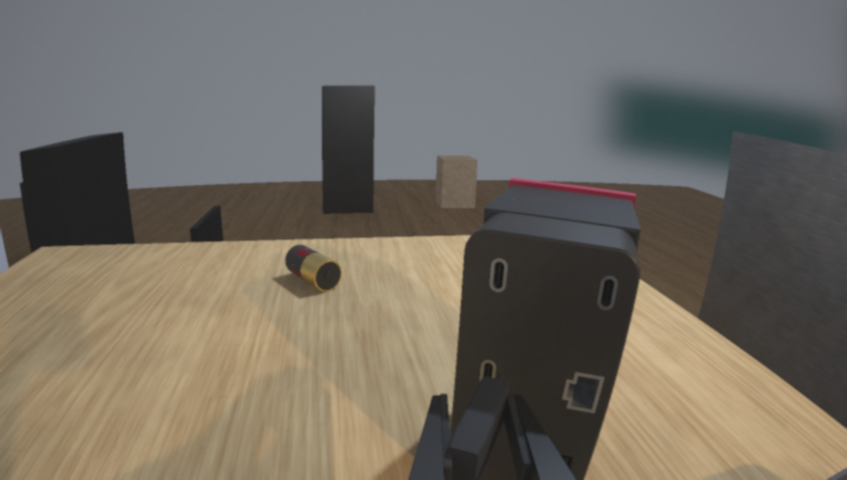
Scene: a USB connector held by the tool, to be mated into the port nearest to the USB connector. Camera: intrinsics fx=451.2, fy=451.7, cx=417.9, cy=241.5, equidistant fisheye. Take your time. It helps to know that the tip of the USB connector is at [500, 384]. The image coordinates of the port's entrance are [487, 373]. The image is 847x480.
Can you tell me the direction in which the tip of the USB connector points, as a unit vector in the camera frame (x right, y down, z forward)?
[0.39, -0.27, 0.88]

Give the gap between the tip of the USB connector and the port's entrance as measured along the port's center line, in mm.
10.5 mm

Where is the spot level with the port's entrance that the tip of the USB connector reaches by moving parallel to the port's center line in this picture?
[507, 367]

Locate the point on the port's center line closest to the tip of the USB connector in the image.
[479, 390]

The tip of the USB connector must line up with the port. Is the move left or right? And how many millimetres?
left, 5.1 mm

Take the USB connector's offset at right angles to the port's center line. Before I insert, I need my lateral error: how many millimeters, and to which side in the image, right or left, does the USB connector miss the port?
5.1 mm, right

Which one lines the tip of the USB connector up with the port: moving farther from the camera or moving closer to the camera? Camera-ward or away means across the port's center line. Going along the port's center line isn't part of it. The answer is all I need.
farther

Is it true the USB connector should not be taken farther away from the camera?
No

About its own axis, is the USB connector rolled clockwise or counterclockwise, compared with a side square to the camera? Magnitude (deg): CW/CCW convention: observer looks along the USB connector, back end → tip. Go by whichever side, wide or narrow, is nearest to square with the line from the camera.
counterclockwise, 13°

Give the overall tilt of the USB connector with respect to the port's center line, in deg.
0°
